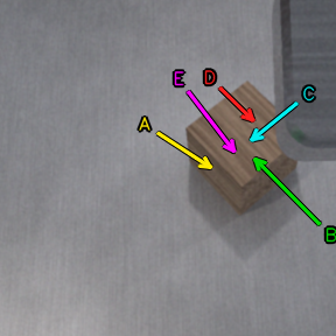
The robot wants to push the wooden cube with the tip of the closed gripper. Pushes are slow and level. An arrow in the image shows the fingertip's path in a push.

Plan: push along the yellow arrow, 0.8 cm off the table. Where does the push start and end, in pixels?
From (158, 133) to (210, 167)

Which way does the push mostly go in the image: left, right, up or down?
right

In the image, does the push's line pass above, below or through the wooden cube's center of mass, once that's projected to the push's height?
Below it

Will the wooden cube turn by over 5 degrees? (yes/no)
yes
